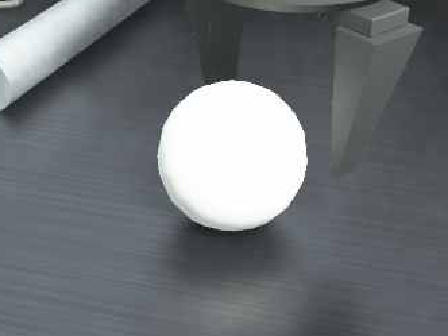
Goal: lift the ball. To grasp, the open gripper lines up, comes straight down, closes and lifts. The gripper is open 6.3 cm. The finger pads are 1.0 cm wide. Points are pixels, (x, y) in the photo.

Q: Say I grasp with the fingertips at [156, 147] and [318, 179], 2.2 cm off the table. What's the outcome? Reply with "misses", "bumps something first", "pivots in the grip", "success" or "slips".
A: success
